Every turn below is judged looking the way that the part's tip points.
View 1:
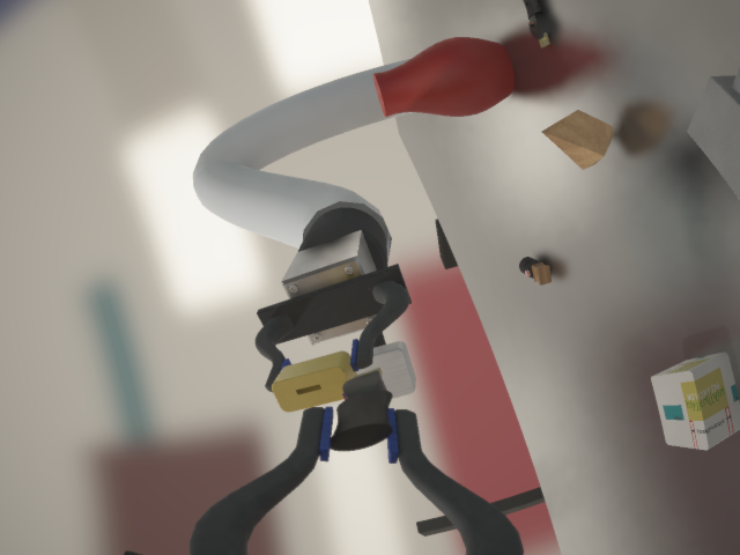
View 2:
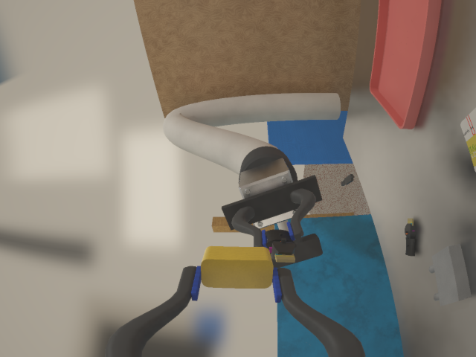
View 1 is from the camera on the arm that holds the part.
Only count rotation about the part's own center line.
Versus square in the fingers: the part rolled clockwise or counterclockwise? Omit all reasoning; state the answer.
counterclockwise

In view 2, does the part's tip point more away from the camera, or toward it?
toward
